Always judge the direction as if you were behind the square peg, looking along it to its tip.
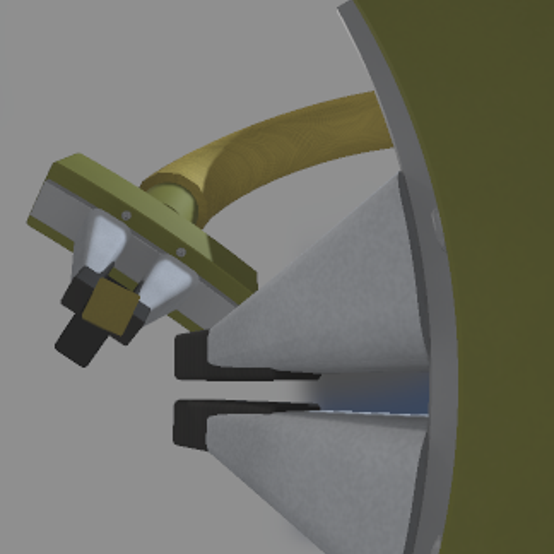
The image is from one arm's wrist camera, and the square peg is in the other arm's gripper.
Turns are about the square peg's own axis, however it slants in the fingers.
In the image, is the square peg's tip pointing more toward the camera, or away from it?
Toward
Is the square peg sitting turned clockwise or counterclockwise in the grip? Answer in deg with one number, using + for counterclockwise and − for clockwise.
-7.7
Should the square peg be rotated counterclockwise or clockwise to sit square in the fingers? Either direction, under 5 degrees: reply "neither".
Counterclockwise
